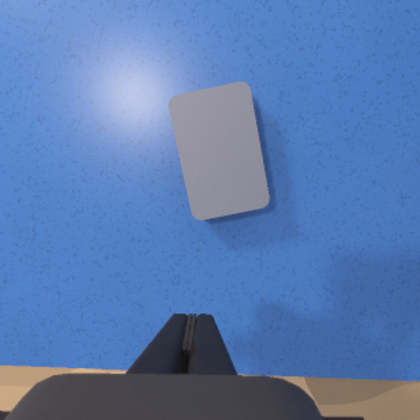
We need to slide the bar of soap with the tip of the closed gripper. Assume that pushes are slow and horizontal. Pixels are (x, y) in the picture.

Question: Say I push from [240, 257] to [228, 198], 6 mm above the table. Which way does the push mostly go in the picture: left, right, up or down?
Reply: up

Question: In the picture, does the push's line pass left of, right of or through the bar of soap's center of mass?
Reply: Through it

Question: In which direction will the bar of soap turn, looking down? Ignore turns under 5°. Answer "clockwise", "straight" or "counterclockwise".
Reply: straight
